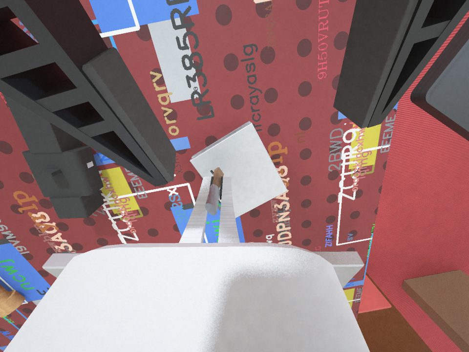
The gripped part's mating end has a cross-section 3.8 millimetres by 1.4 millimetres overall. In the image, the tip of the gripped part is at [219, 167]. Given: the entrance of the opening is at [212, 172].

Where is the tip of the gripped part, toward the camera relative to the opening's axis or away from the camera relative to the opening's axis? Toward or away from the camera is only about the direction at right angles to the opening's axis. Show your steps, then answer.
Leading end at [219, 167], opening at [212, 172]
Gap along the axis ≈ 0.3 mm
Pushed straight in, it lands at [219, 167]
Its miss has a component of 5.4 px toward the camera
Scale that way ≈ 1.13 px/mm
Offset = 5.4 / 1.13 = 4.8 mm
=> Toward

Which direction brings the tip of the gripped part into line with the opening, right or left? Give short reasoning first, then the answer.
Leading end at [219, 167], opening at [212, 172]
Gap along the axis ≈ 0.3 mm
Pushed straight in, it lands at [219, 167]
Its miss has a component of 7.2 px right
Scale that way ≈ 1.22 px/mm
Offset = 7.2 / 1.22 = 5.9 mm
=> Left

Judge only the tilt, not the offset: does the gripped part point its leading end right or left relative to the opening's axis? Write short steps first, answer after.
Leading end at [219, 167]
50 mm back along its center line: [213, 198]
If it were straight, that would be at [219, 199]
The difference has a component of 6.0 px left
At about 1.8 px/mm, that's 6.0 / 1.8 = 3.3 mm
Its back end leans asin(3.3 / 50) = 4° that way, so its leading end points right
=> Right

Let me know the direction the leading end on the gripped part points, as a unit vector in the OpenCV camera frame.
[0.00, -0.38, 0.92]

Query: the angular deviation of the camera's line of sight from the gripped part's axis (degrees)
20°

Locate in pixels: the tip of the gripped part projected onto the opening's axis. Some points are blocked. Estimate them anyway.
[212, 172]
